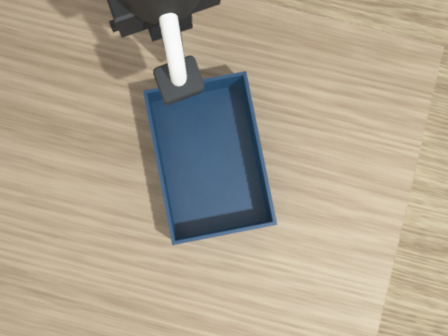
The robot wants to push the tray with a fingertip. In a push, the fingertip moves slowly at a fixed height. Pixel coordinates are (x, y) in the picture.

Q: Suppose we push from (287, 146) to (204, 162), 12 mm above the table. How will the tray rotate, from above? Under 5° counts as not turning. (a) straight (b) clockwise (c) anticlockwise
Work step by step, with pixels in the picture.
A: In the picture, it goes mostly left.
The center of mass is at (209, 159).
The push's line passes through the center of mass.
Pushing left, through the center of mass, slides it with almost no turn.
Answer: a
